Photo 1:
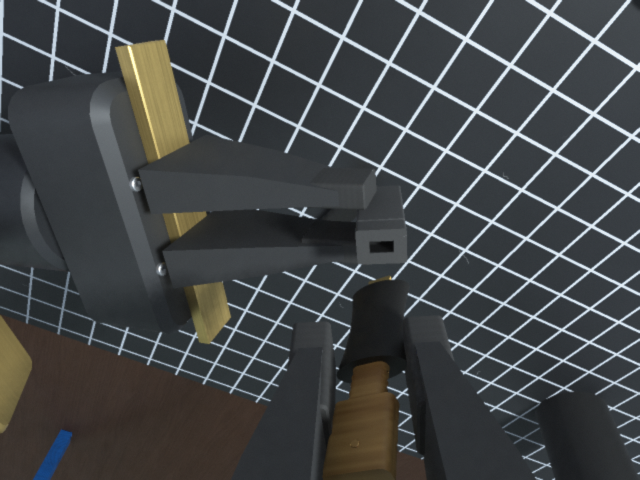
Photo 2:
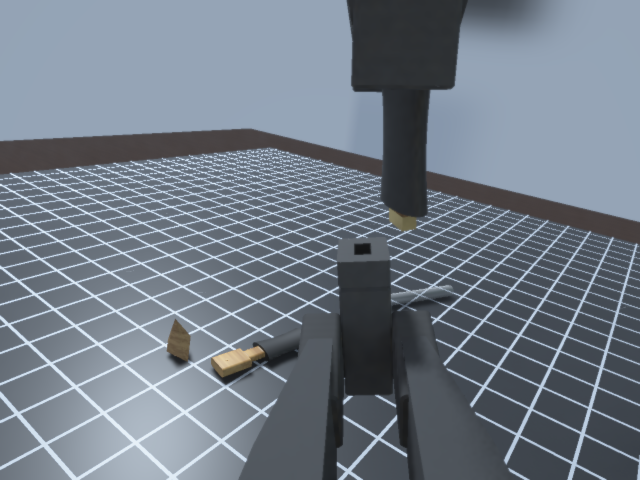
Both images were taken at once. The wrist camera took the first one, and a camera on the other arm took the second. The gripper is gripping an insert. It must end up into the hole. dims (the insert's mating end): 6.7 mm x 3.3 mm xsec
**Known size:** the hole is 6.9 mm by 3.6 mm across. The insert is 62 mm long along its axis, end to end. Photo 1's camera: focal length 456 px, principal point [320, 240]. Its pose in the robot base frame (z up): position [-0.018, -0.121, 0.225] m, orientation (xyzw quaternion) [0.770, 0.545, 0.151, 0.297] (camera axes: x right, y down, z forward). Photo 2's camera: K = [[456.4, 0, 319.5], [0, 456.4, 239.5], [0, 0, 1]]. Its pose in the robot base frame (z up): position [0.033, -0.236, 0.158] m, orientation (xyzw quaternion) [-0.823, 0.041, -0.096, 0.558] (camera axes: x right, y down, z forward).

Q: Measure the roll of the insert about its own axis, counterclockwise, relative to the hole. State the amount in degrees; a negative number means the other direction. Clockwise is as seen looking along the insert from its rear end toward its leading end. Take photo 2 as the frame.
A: 20.6
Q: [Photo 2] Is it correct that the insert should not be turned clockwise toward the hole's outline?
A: No
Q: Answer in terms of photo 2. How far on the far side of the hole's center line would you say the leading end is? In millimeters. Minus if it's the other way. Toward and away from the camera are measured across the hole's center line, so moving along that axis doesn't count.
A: 0.0
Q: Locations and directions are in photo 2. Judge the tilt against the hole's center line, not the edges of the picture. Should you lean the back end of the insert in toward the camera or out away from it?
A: away
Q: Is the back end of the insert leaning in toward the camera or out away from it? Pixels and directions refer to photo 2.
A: toward
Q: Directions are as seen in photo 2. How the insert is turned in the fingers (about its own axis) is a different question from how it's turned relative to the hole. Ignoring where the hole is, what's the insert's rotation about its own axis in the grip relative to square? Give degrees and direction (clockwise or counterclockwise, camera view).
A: 20.7° counterclockwise
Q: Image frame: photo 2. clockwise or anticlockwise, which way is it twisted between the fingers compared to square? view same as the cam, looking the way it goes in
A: anticlockwise
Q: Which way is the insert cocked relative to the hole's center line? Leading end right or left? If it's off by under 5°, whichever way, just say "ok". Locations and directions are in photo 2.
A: ok
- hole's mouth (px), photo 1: [381, 247]
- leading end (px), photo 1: [381, 282]
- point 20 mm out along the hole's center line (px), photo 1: [382, 284]
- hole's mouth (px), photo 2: [362, 248]
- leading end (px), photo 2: [402, 225]
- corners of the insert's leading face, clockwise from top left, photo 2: [389, 221], [402, 218], [416, 229], [402, 232]
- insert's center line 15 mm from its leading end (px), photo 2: [403, 158]
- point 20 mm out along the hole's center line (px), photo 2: [359, 161]
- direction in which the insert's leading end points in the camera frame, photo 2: [0.06, 0.91, 0.42]
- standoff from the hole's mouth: 5.4 mm
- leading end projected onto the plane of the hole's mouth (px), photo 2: [402, 247]
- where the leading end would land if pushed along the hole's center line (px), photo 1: [381, 273]
